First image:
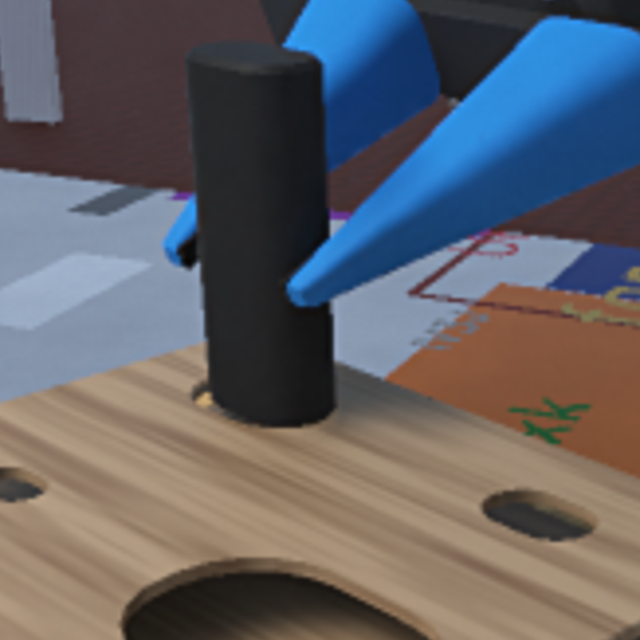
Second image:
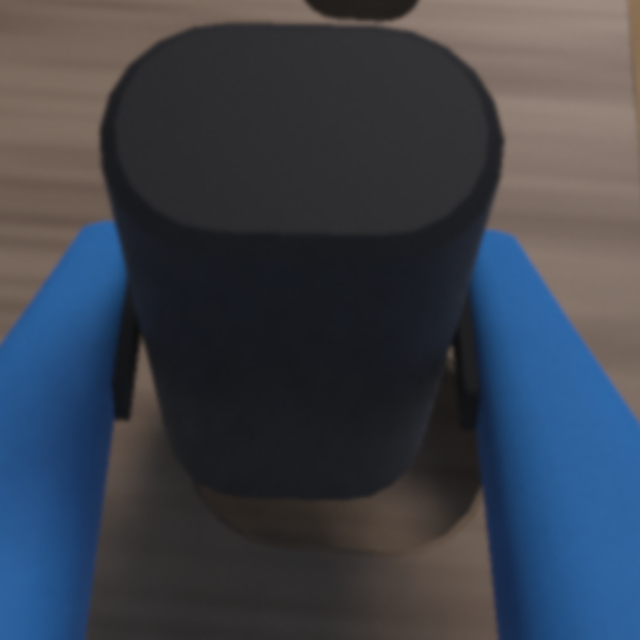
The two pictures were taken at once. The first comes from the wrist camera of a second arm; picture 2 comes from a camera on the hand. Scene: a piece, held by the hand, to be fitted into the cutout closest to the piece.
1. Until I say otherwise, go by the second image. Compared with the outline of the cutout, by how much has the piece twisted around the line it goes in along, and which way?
Anticlockwise, 3°.
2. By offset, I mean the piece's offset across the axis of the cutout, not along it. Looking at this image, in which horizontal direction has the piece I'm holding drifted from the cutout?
To the left.
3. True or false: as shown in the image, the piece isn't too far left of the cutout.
False
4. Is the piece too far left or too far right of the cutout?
left
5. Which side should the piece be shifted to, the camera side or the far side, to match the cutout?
The camera side, 2 mm.
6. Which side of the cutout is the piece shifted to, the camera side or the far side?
The far side, 2 mm.
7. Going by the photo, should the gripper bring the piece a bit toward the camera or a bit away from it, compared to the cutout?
A bit toward the camera, 2 mm.
